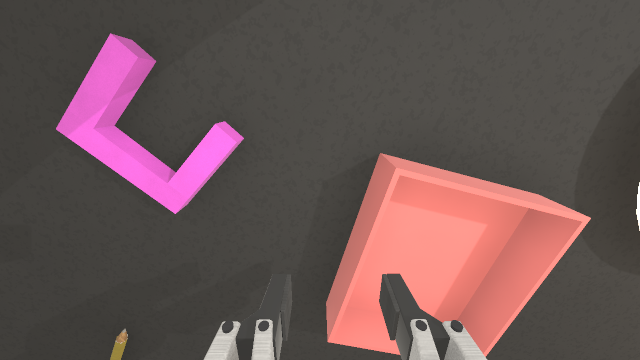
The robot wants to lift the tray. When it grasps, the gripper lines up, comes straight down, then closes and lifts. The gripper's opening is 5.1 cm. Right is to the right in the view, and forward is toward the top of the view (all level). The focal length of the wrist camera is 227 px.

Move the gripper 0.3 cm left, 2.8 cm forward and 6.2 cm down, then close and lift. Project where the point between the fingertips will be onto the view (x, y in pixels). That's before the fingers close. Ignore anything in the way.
(327, 198)

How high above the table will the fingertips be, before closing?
1.4 cm

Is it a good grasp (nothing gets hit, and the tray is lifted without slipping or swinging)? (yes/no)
no
